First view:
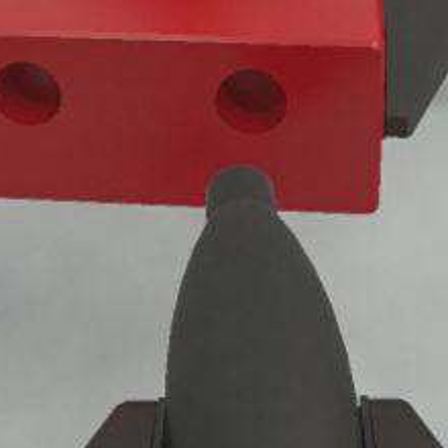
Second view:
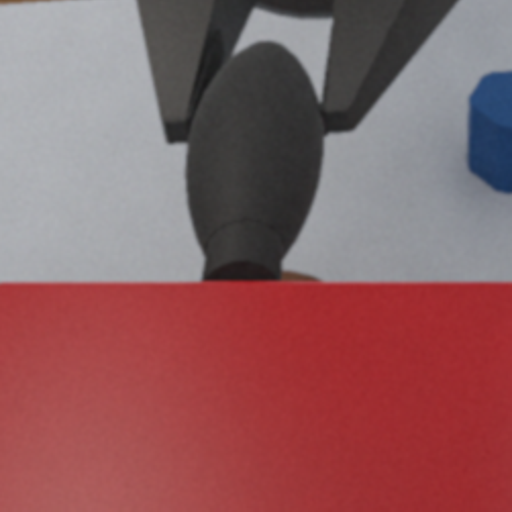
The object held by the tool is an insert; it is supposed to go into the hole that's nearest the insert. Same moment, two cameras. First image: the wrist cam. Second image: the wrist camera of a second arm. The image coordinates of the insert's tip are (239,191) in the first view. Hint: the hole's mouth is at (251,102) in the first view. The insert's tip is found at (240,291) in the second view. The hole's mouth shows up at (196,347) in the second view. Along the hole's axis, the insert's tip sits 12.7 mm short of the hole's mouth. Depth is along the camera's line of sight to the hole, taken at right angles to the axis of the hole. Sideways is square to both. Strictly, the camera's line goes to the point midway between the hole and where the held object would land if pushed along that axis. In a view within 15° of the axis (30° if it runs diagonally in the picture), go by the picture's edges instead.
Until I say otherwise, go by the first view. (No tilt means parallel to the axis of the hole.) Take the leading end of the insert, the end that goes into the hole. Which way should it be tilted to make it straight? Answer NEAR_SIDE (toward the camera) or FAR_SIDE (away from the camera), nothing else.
FAR_SIDE
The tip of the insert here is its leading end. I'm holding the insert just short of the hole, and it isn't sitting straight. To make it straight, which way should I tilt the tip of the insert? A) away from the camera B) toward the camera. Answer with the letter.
A
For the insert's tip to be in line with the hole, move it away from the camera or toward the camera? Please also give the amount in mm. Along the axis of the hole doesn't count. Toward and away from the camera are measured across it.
toward, 6 mm
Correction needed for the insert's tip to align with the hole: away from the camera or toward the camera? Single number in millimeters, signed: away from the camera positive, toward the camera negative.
-6
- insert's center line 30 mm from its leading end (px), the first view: (258,383)
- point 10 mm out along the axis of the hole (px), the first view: (242,137)
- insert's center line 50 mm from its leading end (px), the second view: (264,80)
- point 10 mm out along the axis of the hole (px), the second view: (224,269)
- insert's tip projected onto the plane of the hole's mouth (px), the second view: (208,391)
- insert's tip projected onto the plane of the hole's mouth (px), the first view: (250,143)
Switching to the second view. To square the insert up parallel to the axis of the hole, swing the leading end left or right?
left
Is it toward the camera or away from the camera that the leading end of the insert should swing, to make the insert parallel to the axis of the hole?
away
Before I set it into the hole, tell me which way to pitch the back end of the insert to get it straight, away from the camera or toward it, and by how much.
Toward the camera by 10°
